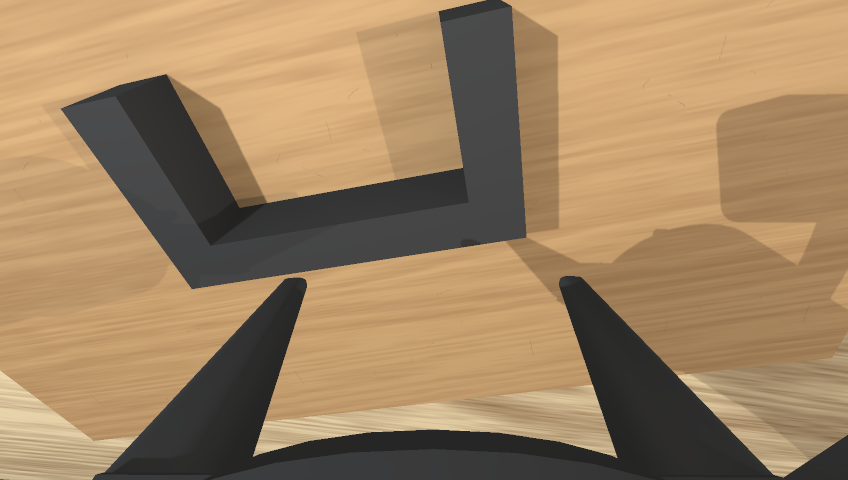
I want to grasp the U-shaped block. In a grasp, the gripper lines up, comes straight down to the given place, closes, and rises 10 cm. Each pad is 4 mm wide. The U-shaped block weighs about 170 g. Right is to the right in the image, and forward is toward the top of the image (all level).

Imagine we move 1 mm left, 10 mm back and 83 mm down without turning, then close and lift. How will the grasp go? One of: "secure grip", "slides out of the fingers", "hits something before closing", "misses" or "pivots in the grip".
hits something before closing

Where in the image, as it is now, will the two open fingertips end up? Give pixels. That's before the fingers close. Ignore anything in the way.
(356, 171) and (498, 170)

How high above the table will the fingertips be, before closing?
13 mm
